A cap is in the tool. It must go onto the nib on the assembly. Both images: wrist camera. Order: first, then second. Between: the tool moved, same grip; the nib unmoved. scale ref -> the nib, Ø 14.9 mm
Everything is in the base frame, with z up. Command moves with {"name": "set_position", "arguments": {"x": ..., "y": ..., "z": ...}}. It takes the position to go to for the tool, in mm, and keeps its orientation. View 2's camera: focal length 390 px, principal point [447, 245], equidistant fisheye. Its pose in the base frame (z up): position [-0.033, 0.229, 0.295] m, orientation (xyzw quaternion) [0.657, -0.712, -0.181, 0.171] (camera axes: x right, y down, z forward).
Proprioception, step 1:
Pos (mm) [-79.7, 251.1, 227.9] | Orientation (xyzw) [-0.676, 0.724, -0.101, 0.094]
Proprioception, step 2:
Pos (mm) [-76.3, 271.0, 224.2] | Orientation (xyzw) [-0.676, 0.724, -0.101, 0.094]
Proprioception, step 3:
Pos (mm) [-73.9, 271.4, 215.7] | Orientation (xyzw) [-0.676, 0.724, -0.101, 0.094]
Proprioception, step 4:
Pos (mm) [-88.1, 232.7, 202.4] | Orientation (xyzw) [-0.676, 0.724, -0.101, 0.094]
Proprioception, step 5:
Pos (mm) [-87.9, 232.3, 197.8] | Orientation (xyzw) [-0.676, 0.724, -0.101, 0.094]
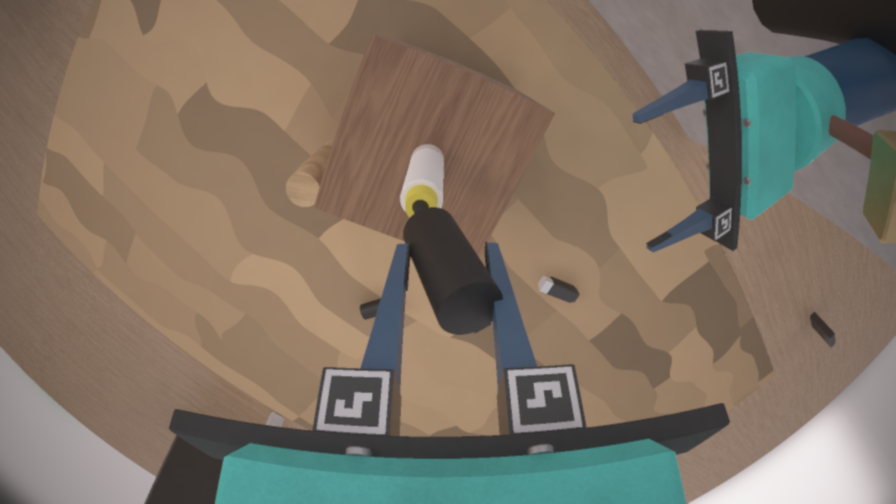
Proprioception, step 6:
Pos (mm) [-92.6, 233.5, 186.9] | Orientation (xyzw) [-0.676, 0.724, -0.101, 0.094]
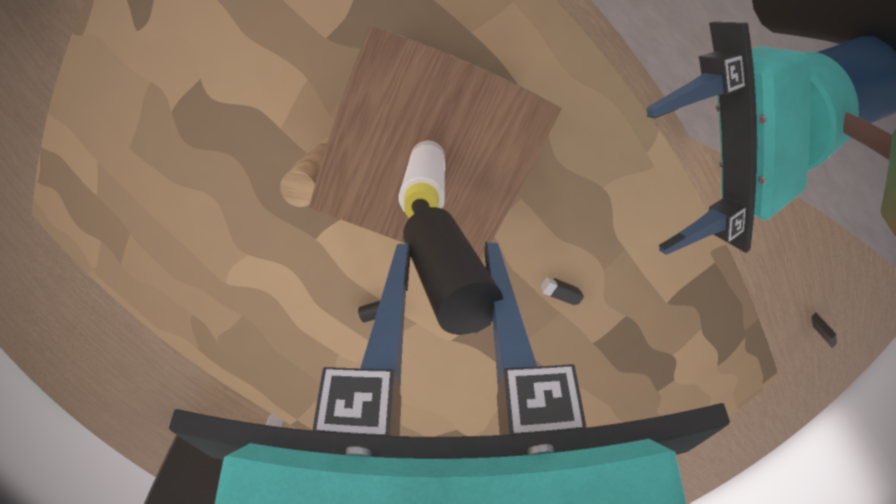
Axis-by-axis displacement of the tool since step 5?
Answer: [-4.7, 1.2, -10.9]
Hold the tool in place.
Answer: {"name": "set_position", "arguments": {"x": -92.6, "y": 233.5, "z": 186.9}}
